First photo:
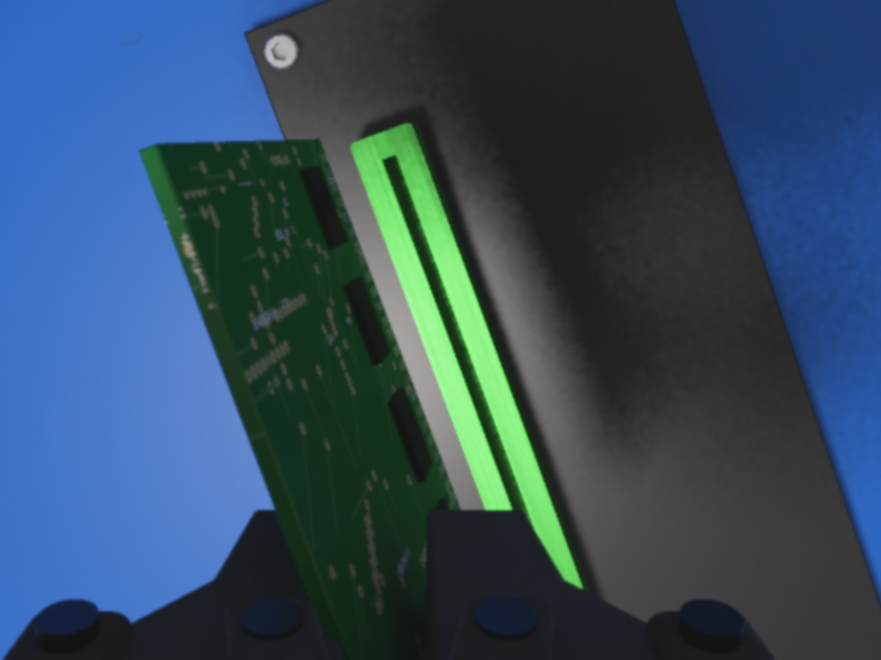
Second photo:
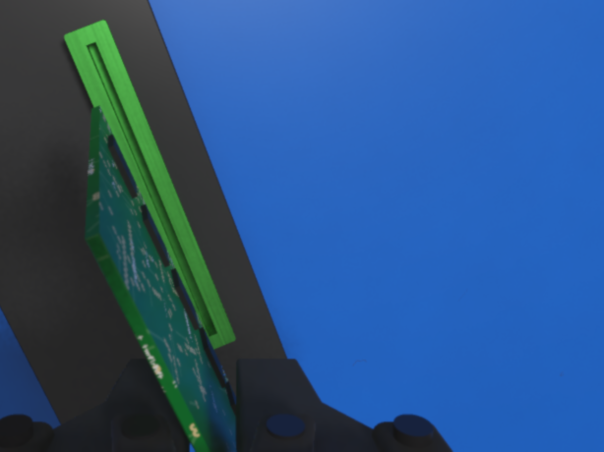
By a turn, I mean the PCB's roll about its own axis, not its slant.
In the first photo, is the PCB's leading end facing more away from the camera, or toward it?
Away
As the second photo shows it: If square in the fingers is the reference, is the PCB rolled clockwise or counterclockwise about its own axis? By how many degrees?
Counterclockwise, 21°
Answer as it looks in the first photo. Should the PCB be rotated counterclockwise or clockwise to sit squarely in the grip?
Clockwise
